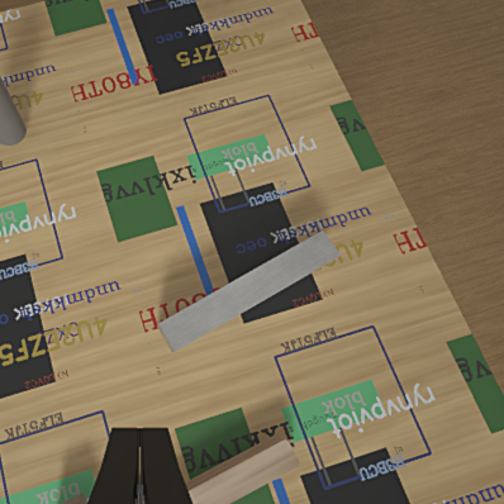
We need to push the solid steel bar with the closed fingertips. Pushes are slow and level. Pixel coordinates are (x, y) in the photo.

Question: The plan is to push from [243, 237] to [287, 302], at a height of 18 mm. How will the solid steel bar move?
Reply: It slides, and turns clockwise by about 35° (seen from above).
